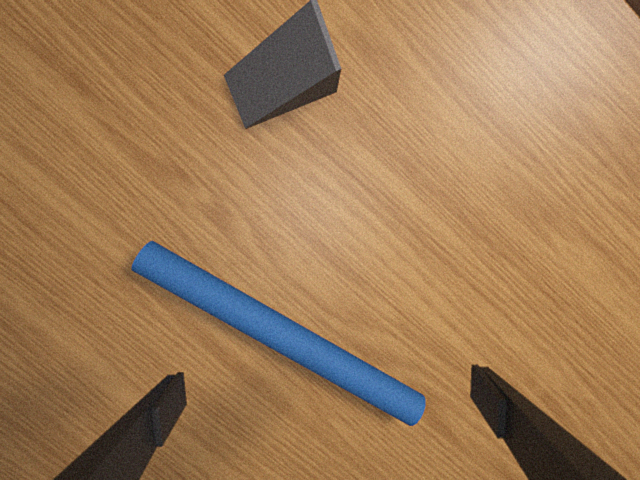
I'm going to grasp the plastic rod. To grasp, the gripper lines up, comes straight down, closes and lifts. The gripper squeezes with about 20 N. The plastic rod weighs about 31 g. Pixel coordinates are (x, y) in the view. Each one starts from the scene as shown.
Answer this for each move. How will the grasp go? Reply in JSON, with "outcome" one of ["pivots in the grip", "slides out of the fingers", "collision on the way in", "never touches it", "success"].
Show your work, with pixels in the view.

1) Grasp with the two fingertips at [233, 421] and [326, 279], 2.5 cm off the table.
Way in: clear.
Between the pads: nothing. They close 0.8 cm short of it.
Answer: {"outcome": "never touches it"}

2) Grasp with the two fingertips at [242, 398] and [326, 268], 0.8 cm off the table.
Way in: clear.
The fingers overlap it by 0.9 cm from their tips.
Width at the pads: 1.6 cm
Once gripped, the pads press on it about 5° from head-on.
Weight: about 31 g
Center of mass: [284, 335], 0.1 cm horizontally from the middle of where it's gripped
The pads can hold that.
Answer: {"outcome": "success"}

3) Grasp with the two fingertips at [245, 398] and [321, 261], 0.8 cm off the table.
Way in: clear.
The fingers overlap it by 0.9 cm from their tips.
Width at the pads: 1.6 cm
Once gripped, the pads press on it head-on.
Weight: about 31 g
Center of mass: [284, 335], 0.2 cm horizontally from the middle of where it's gripped
The pads can hold that.
Answer: {"outcome": "success"}

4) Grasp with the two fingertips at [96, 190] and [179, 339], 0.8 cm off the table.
Way in: clear.
The fingers overlap it by 0.9 cm from their tips.
They meet a corner or a slope.
That's too steep for friction to hold.
Answer: {"outcome": "slides out of the fingers"}

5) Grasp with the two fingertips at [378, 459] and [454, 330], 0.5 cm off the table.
Way in: clear.
The fingers overlap it by 1.1 cm from their tips.
Width at the pads: 1.6 cm
Once gripped, the pads press on it head-on.
Weight: about 31 g
Center of mass: [284, 335], 7.5 cm horizontally from the middle of where it's gripped
The pads can hold that.
Answer: {"outcome": "success"}

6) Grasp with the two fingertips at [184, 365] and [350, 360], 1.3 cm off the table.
Way in: a finger hits the plastic rod at [351, 373].
Answer: {"outcome": "collision on the way in"}
